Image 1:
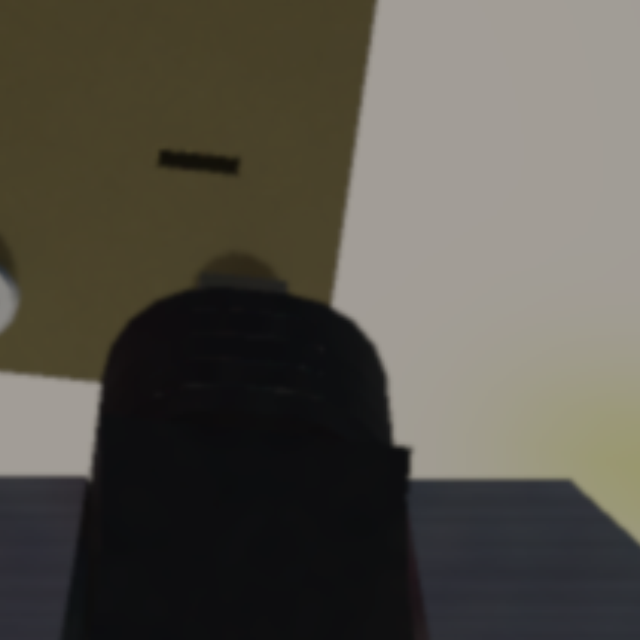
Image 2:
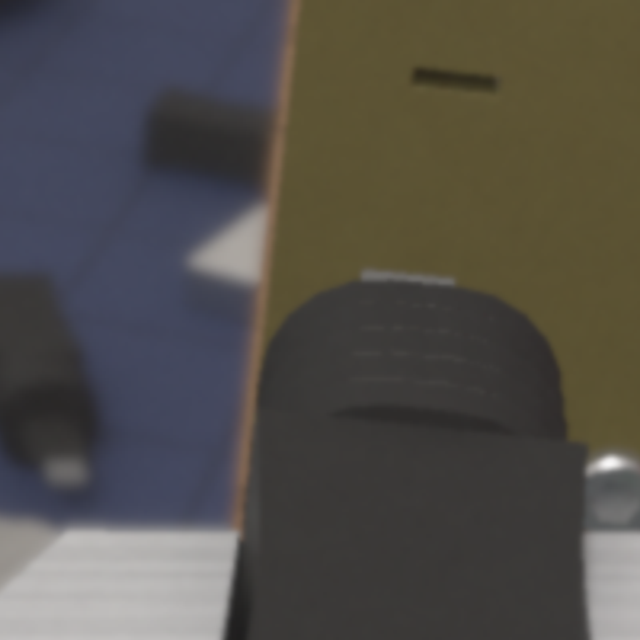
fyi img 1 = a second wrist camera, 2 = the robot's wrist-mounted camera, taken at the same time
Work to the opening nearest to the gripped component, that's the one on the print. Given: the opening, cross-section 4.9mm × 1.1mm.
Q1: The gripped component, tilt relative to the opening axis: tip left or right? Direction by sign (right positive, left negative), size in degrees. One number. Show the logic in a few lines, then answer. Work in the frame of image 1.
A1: Tip at (242, 281)
30 mm back along its center line: (241, 592)
If it were straight, that would be at (247, 588)
The difference has a component of 5.9 px left
At about 24.83 px/mm, that's 5.9 / 24.83 = 0.2 mm
Its tail end leans asin(0.2 / 30) = 0° that way
=> 0
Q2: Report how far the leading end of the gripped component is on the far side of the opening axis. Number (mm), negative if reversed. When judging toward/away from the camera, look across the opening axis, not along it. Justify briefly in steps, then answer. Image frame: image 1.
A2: Image 1: tip at (242, 281), opening at (198, 162)
Image 2: tip at (407, 280), opening at (456, 82)
Let g be the gap along the axis, d the offset away from image 1's camera, and s the offset to the right in image 1
s ≈ 2.5 mm
In image 1 it looks 6.1 mm out along the axis: 0.37 g + 0.93 d - 0.02 s = 6.1
In image 2 it looks 9.6 mm out along the axis: 0.34 g - 0.94 d - 0.04 s = 9.6
Solving: g = 22.3 mm, d = -2.3 mm
=> -2.3
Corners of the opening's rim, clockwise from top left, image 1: (158, 149), (239, 158), (237, 174), (156, 165)
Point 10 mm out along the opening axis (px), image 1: (196, 227)
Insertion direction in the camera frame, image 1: [0.02, -0.38, 0.93]
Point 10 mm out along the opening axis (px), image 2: (457, 146)
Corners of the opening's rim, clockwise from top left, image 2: (414, 68), (500, 78), (497, 96), (411, 86)
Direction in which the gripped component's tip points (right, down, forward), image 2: [0.03, -0.38, 0.92]
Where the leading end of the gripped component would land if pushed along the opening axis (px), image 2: (410, 119)
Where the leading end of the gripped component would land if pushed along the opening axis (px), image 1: (240, 127)
